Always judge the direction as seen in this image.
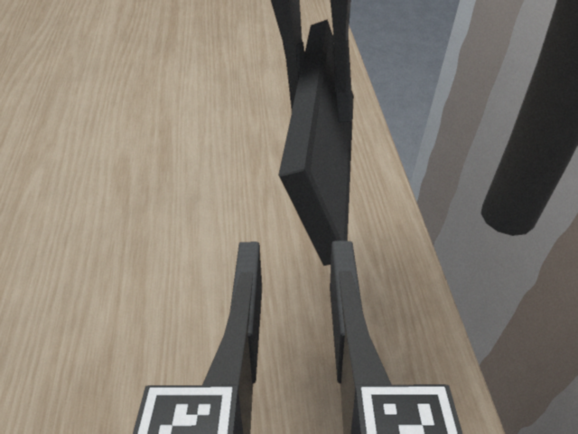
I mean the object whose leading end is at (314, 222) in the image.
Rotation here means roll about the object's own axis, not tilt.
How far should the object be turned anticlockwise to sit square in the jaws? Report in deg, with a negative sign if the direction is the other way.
-13.1
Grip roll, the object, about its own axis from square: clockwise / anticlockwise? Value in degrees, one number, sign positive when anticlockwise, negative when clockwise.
13.1
